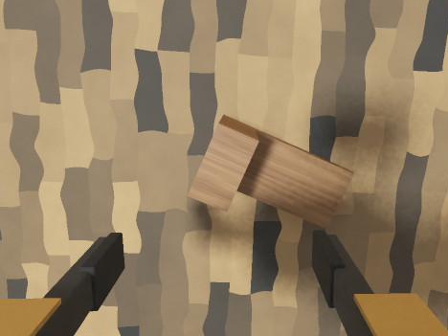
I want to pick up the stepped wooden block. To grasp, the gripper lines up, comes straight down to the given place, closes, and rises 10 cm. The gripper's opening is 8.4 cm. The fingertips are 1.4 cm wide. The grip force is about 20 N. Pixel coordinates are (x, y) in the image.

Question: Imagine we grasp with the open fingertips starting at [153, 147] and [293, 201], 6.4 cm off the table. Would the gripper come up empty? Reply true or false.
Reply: false
